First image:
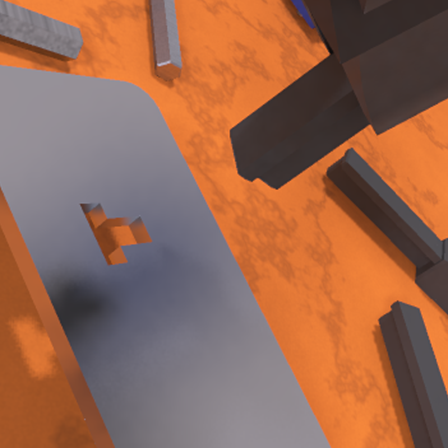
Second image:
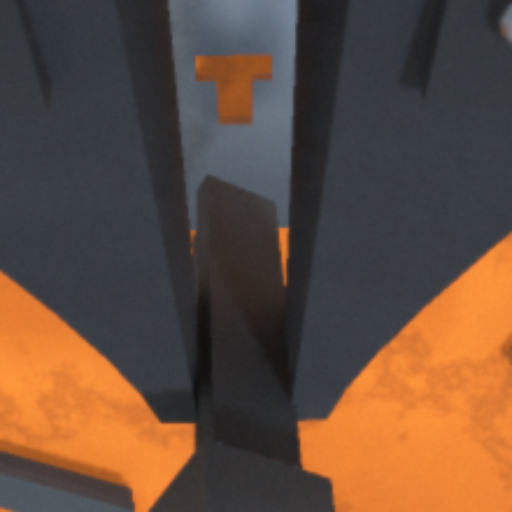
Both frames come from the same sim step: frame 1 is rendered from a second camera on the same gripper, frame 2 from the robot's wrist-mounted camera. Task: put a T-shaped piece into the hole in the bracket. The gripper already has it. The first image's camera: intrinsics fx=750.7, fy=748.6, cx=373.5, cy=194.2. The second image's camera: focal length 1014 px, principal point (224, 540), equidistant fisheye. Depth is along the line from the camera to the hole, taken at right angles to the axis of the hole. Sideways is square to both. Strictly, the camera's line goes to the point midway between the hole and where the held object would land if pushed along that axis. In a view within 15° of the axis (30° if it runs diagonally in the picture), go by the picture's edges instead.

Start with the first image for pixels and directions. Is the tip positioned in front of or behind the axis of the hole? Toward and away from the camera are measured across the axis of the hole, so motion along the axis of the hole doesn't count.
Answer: behind
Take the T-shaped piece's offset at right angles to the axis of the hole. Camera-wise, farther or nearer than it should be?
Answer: Farther
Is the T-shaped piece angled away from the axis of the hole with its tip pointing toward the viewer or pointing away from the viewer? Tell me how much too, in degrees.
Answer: 9° toward
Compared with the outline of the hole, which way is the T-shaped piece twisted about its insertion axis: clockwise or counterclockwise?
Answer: It's twisted clockwise.
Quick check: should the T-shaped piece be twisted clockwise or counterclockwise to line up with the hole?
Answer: counterclockwise
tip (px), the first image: (252, 168)
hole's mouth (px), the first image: (121, 231)
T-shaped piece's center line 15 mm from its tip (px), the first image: (321, 118)
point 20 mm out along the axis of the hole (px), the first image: (196, 168)
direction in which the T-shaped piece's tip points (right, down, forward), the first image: [-0.80, 0.54, 0.25]
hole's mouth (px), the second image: (234, 90)
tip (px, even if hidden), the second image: (223, 212)
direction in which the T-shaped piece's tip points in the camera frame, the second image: [-0.03, -0.83, 0.56]
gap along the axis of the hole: 23 mm
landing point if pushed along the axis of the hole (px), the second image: (223, 146)
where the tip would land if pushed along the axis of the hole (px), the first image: (166, 236)
